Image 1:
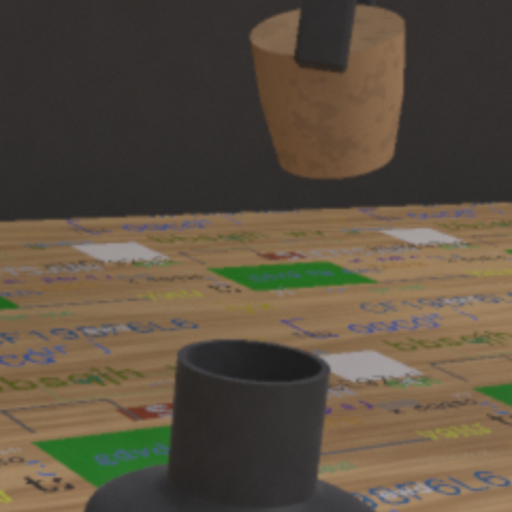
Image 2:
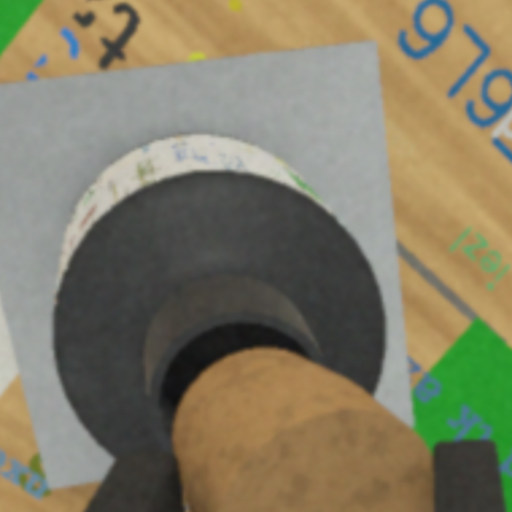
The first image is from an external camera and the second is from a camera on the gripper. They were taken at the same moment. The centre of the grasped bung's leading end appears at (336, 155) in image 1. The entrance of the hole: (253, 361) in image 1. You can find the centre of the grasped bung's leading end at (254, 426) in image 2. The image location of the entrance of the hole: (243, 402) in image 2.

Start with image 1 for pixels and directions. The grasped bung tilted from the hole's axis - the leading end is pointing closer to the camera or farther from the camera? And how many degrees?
13° farther
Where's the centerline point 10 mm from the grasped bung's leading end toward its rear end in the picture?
(332, 101)
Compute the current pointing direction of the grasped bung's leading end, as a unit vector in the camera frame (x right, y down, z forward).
[0.09, 0.83, 0.56]
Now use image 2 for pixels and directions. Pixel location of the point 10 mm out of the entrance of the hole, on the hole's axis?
(250, 425)
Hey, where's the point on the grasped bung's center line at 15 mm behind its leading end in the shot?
(303, 486)
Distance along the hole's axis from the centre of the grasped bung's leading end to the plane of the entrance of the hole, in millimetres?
38.9 mm
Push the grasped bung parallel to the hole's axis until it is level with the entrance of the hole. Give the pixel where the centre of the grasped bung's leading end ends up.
(225, 336)
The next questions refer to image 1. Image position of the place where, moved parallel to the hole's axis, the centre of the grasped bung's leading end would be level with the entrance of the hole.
(312, 367)
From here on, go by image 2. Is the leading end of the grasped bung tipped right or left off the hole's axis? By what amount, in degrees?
12° left
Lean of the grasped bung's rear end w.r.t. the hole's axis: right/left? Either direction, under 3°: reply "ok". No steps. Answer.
right
